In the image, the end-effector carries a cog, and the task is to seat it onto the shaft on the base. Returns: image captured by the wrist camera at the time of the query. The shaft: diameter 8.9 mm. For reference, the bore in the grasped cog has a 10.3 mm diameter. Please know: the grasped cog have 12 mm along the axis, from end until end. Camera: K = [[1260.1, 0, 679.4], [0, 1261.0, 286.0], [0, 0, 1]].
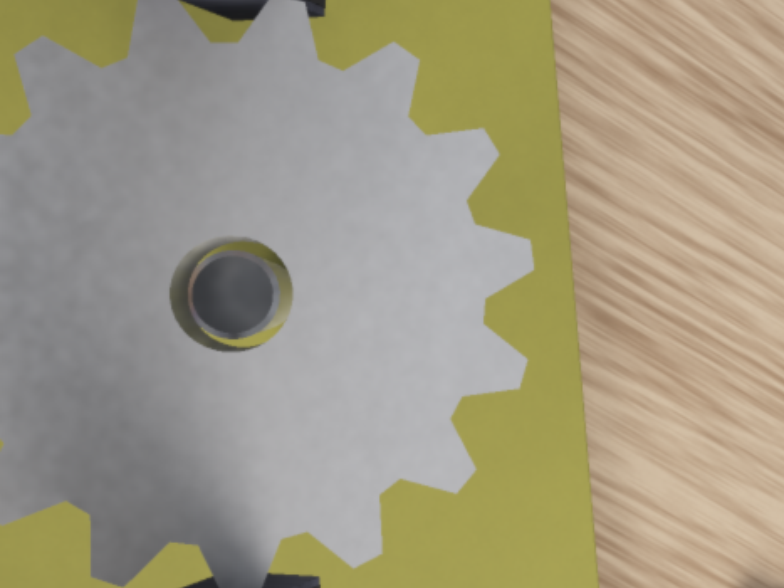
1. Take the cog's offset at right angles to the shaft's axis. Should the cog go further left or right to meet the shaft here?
left
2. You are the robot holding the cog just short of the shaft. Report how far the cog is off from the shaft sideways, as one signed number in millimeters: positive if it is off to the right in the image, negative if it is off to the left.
+1.4 mm
